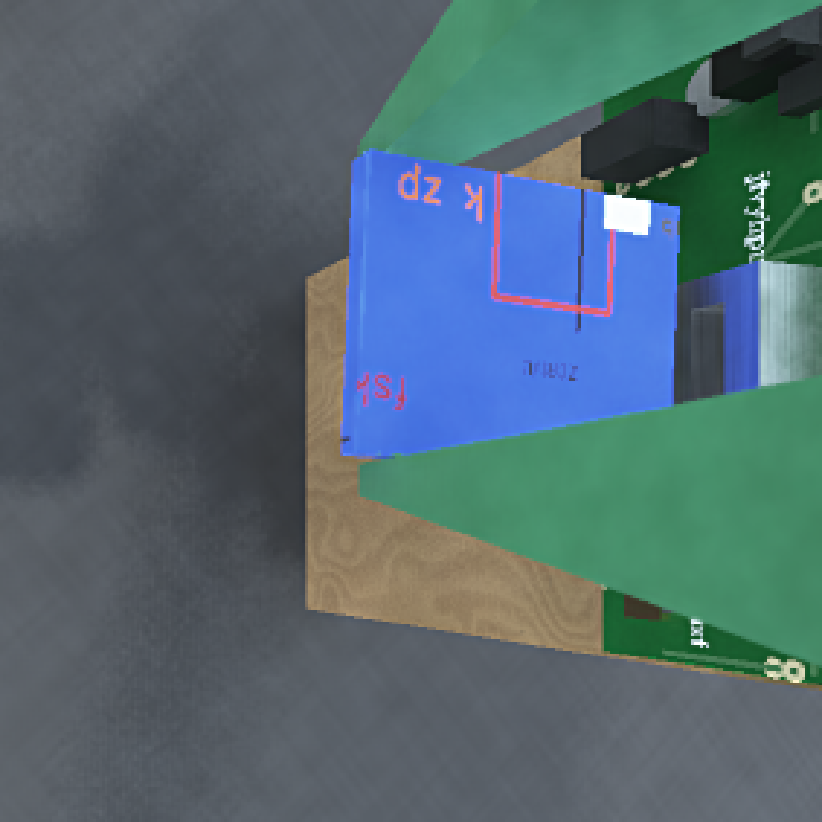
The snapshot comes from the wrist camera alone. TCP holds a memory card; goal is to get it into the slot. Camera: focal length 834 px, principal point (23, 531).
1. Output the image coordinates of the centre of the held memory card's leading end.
(663, 345)
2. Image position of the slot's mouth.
(708, 446)
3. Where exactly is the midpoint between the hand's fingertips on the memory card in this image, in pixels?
(380, 324)
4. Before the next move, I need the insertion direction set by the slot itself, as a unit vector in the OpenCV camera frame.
[0.97, 0.00, 0.23]
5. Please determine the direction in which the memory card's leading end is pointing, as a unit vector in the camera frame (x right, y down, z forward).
[0.97, 0.05, 0.25]
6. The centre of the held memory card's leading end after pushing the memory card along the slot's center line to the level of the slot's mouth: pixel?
(691, 347)
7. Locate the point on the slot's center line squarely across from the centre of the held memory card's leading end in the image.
(680, 445)
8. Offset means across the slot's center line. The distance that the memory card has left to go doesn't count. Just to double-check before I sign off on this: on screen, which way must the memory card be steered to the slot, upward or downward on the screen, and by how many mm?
Downward, 9 mm
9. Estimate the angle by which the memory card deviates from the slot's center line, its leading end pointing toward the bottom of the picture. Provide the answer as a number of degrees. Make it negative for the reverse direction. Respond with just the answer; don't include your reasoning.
3
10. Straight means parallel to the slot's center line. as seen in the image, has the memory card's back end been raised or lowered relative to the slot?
it's been raised.
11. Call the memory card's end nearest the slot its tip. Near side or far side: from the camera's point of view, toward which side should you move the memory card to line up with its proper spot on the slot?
Near side
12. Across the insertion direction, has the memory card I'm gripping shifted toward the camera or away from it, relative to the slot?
It has shifted away from the camera.
